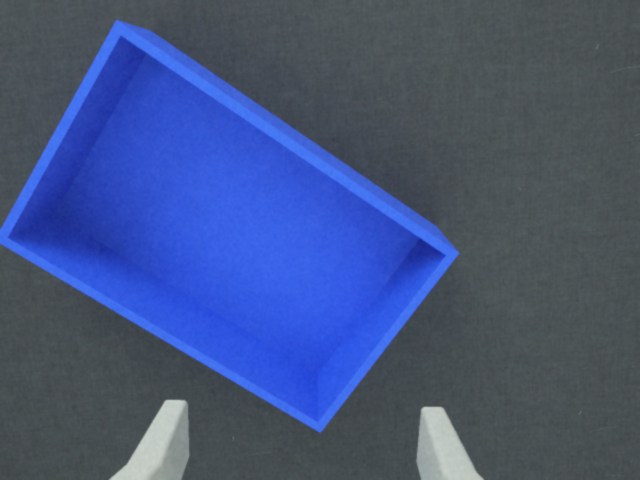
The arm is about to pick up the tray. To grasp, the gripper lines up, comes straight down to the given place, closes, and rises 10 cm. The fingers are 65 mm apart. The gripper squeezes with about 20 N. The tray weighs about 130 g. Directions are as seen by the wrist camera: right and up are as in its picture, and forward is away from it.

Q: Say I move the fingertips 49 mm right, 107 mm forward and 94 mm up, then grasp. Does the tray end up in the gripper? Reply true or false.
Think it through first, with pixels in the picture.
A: Open fingertips: (344, 153) and (483, 158)
Their height above the table: 14 mm
Way in: a finger hits the tray at (332, 178).
Answer: false

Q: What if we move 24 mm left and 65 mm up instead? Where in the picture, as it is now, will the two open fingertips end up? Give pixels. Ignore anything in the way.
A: (102, 200) and (333, 208)

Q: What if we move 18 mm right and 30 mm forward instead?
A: (262, 400) and (456, 405)
